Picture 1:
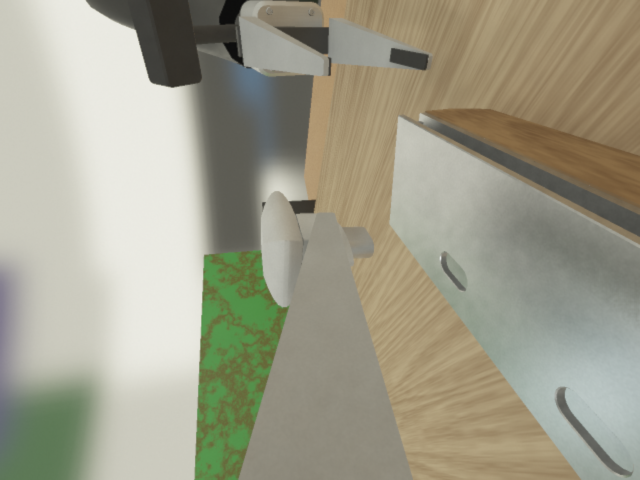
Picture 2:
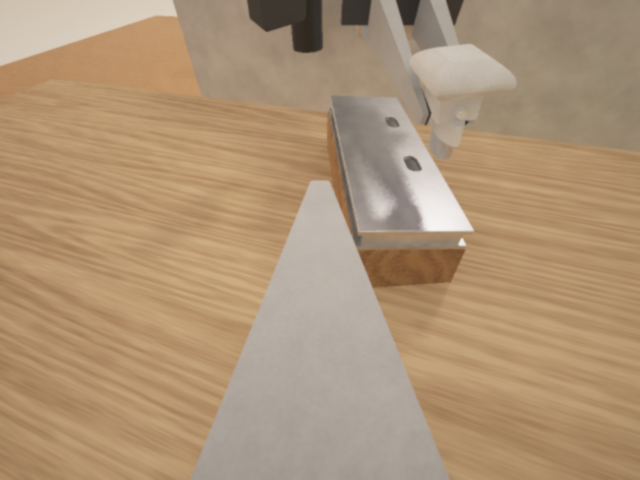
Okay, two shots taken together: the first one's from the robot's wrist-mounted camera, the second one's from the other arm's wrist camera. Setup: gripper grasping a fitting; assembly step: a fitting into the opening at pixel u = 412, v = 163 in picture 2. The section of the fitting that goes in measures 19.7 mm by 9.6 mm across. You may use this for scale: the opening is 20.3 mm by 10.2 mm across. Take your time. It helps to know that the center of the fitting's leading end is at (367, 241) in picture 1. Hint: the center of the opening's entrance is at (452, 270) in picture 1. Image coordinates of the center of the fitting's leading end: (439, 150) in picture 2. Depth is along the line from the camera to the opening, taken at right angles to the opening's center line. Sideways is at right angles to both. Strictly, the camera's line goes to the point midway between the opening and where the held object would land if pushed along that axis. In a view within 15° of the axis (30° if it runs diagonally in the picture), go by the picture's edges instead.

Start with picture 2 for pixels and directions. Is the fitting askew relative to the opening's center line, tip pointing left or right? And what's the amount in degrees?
7° right

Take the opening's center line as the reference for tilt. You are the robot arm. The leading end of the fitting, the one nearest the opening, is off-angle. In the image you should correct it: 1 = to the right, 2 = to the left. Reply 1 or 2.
2

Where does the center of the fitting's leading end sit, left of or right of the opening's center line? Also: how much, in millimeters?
13.6 mm right

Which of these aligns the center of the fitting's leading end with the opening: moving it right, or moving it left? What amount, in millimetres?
13.6 mm left

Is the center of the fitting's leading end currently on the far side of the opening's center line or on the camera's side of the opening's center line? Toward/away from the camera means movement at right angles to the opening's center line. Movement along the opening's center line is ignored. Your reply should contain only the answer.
camera's side

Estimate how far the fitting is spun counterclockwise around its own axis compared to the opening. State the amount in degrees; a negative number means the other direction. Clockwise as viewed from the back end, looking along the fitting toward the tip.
0

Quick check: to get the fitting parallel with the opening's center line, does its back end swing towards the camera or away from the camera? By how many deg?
3° away

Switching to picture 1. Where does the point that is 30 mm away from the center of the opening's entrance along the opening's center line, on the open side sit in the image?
(384, 283)

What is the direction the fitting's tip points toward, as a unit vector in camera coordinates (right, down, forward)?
[0.97, -0.03, 0.23]

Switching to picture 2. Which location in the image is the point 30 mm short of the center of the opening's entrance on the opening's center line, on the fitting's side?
(425, 121)

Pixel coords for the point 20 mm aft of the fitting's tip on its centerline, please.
(447, 116)

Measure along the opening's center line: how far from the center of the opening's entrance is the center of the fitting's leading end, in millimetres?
27.3 mm

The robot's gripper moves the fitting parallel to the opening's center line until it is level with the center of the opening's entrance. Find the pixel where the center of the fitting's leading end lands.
(425, 189)

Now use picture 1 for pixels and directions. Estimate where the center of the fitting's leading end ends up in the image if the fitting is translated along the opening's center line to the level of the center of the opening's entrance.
(419, 233)
